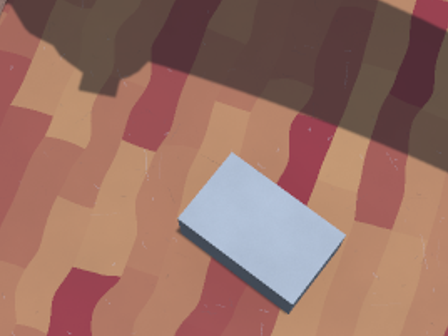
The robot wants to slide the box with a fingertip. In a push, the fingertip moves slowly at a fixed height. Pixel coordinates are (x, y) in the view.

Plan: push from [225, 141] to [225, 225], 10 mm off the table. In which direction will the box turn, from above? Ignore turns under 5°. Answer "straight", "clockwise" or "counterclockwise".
counterclockwise
